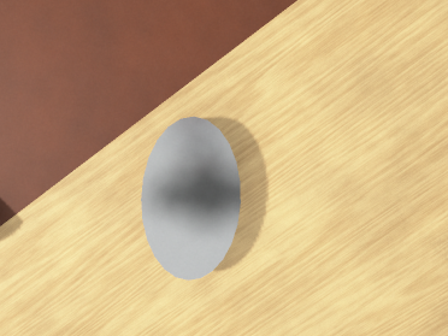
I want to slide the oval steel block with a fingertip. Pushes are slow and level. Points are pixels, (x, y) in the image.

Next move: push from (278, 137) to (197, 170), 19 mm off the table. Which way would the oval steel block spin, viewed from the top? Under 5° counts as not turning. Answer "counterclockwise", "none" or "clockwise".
counterclockwise

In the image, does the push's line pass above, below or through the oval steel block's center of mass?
Above it

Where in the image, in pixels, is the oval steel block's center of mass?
(191, 198)

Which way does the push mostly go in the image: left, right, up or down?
left
